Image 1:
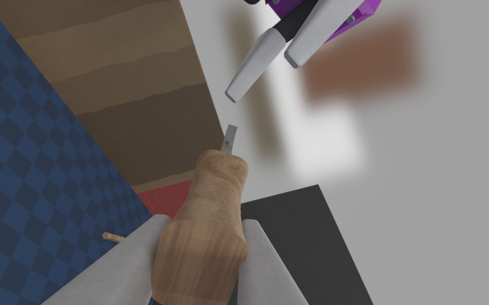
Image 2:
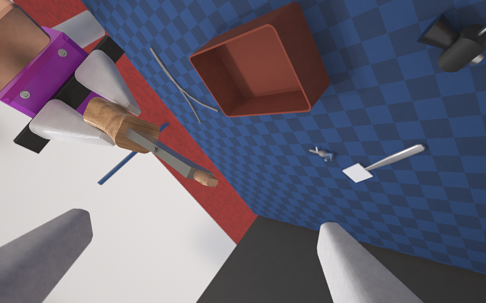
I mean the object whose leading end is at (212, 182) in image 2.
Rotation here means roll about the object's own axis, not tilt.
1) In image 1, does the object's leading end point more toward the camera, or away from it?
Away
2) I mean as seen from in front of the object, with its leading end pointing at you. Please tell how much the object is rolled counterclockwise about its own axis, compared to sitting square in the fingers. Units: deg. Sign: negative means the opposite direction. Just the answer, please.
+15
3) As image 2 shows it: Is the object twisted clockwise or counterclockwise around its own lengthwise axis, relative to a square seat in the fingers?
Counterclockwise
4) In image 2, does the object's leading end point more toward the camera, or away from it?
Toward
